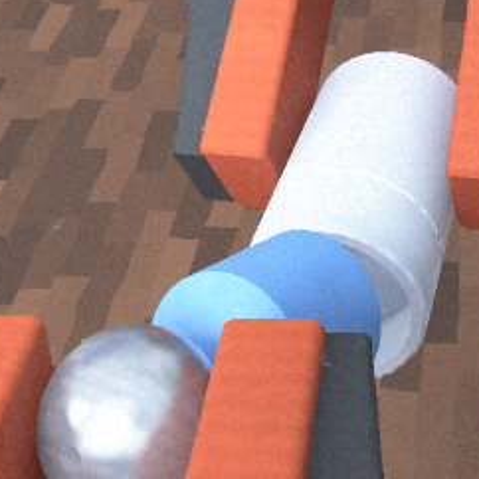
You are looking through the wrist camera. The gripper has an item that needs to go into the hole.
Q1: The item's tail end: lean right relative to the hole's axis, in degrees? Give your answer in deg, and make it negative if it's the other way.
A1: -21
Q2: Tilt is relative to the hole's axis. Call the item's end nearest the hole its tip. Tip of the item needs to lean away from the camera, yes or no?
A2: No
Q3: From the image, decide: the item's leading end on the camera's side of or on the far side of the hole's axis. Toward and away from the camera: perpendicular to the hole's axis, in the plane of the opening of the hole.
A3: Camera's side
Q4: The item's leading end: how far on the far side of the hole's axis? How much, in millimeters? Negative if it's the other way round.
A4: -6
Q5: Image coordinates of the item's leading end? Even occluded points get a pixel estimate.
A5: [310, 310]
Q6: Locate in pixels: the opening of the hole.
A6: [329, 308]
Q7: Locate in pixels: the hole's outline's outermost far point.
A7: [308, 366]
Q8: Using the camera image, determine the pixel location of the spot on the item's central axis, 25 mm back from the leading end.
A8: [120, 428]
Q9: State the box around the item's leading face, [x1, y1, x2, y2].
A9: [246, 234, 378, 387]
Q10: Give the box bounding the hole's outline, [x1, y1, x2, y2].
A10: [249, 240, 410, 373]
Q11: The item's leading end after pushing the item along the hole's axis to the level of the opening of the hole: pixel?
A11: [331, 252]
